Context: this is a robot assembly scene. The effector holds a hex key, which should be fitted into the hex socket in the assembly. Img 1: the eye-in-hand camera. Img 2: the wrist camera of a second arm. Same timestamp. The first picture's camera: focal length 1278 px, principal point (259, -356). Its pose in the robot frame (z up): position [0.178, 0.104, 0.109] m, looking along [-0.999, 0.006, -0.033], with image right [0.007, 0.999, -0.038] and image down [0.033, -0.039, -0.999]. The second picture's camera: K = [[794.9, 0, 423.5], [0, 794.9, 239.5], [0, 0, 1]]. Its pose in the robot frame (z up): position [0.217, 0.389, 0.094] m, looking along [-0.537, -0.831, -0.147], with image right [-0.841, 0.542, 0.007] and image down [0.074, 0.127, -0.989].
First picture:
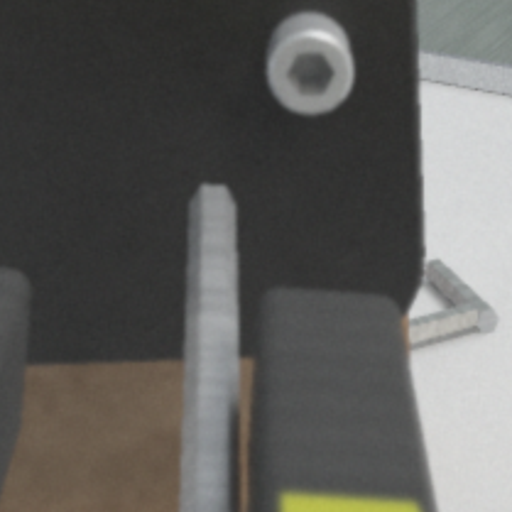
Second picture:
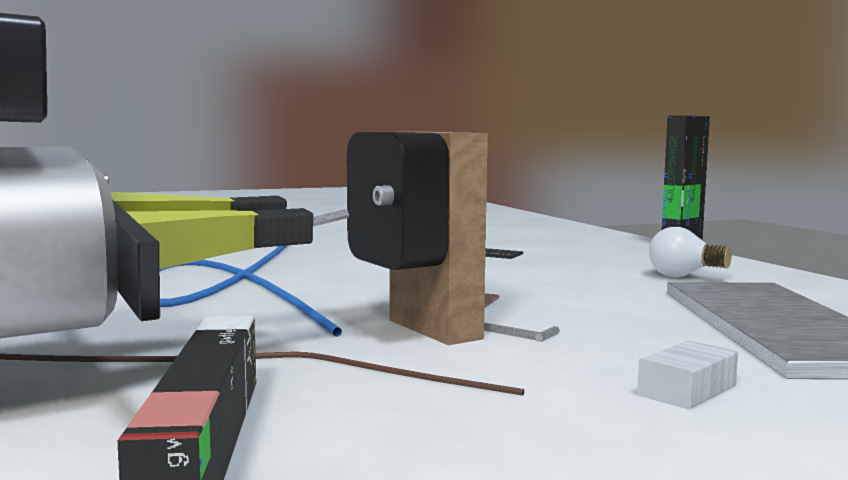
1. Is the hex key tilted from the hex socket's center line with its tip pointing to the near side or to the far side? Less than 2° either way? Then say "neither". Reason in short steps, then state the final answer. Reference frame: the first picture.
If it were straight, the hex key would be seen about 26° from end-on
It's seen about 34° from end-on
Its rear end leans 34 - 26 = 8° to the far side, so its tip points to the near side
Answer: Near side
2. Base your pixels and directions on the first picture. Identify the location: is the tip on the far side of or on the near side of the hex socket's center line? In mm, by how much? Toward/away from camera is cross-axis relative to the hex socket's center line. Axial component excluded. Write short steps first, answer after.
The first picture: tip at (212, 201), hex socket at (310, 74)
The second picture: tip at (347, 213), hex socket at (377, 195)
Let g be the gap along the axis, d the offset away from the first picture's camera, and s the offset to the right in the first picture
s ≈ -9.0 mm
In the first picture it looks 9.8 mm out along the axis: 0.35 g + 0.93 d + 0.09 s = 9.8
In the second picture it looks 12.7 mm out along the axis: 0.88 g + 0.07 d - 0.48 s = 12.7
Solving: g = 8.9 mm, d = 8.1 mm
Answer: 8.1 mm to the far side
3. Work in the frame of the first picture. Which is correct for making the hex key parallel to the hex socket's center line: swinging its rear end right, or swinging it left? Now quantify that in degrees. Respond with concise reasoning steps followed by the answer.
Tip at (212, 201)
30 mm back along its center line: (211, 486)
If it were straight, that would be at (193, 419)
The difference has a component of 17.2 px right
At about 15.46 px/mm, that's 17.2 / 15.46 = 1.1 mm
Its rear end leans asin(1.1 / 30) = 2° that way, so its tip points left
Answer: 2° left
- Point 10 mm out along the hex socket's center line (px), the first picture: (315, 116)
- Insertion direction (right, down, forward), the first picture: [0.00, -0.03, 1.00]
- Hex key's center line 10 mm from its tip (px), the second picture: (325, 218)
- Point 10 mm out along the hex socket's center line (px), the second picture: (355, 196)
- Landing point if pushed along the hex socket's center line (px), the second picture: (366, 212)
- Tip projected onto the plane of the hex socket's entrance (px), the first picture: (216, 157)
